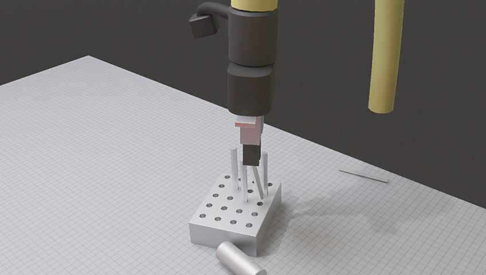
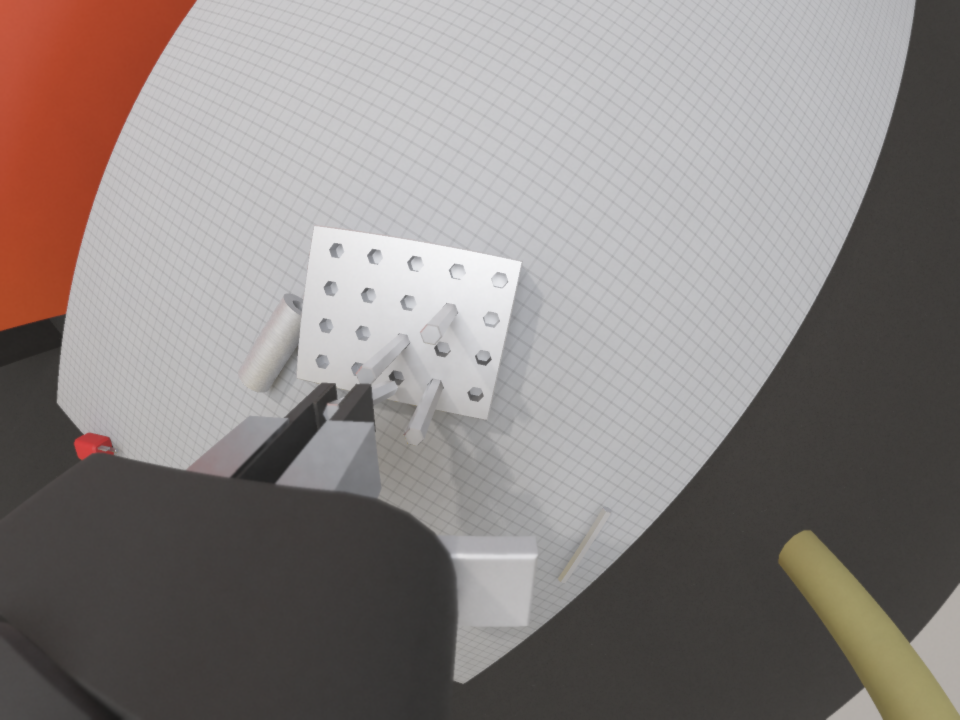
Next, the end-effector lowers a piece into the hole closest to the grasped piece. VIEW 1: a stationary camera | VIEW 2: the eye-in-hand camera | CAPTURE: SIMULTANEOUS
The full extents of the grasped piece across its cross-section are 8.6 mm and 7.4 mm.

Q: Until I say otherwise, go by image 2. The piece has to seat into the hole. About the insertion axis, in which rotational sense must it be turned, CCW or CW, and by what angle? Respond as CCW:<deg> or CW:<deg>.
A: CW:11
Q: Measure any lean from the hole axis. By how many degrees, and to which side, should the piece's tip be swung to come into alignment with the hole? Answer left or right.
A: 2 degrees, left
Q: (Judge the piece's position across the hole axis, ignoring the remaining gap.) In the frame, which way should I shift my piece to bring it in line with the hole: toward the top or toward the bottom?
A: top
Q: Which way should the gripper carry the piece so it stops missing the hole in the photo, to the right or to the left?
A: It should carry it to the right.
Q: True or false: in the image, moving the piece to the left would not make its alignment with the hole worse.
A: False
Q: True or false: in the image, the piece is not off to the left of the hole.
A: False
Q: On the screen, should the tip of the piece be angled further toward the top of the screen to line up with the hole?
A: Yes
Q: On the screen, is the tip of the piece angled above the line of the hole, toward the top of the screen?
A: No
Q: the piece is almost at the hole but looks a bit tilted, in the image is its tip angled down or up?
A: its tip is angled down.
